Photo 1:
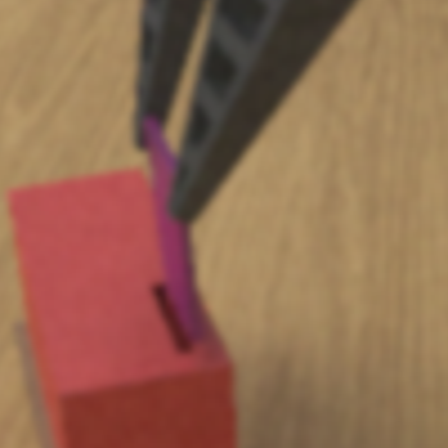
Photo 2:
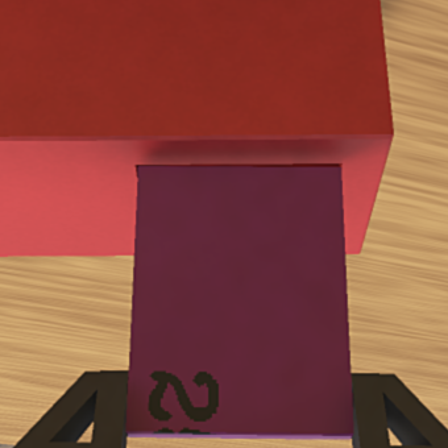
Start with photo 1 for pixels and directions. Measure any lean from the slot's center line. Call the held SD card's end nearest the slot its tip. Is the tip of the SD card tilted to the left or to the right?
The tip is tilted to the right.
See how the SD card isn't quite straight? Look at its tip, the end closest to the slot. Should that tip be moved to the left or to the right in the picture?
Left
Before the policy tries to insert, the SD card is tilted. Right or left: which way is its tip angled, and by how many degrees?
Right, 3.3 degrees
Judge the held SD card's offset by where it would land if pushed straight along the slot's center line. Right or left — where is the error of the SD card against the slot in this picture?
Right
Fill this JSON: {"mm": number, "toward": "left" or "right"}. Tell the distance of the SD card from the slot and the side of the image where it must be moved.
{"mm": 2.3, "toward": "left"}
